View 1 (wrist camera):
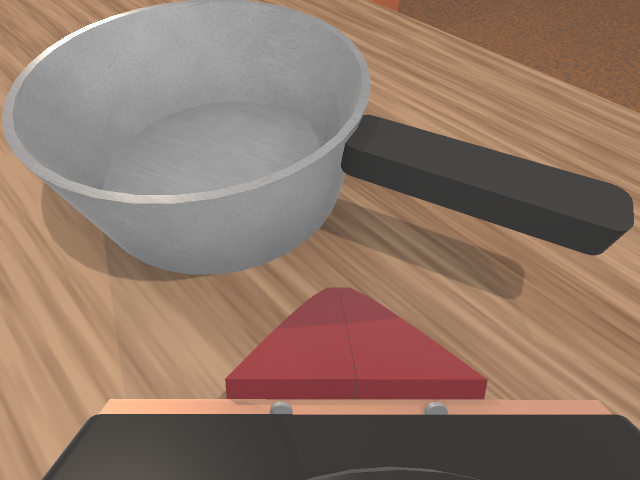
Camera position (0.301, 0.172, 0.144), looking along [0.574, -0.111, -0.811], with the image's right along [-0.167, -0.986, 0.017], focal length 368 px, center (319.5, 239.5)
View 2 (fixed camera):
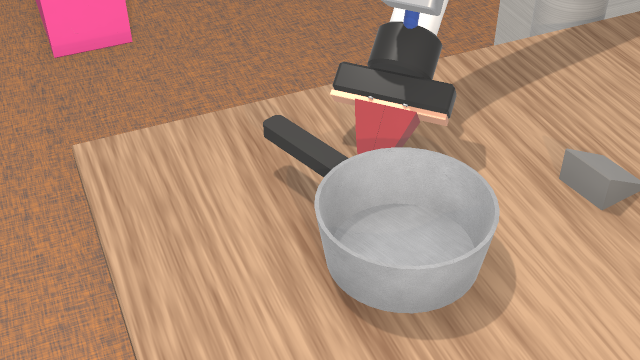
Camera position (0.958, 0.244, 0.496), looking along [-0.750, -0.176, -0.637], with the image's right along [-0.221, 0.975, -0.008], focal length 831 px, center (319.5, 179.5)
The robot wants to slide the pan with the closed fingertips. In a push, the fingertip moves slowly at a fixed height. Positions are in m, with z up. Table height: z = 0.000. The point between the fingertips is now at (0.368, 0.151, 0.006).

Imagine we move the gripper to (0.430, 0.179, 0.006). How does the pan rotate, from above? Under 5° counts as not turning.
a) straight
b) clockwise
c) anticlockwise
a

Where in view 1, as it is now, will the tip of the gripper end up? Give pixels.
(258, 196)

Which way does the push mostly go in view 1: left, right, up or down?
up

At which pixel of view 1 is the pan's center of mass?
(225, 146)

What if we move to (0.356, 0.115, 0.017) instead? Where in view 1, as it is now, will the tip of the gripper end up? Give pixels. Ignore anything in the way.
(436, 299)
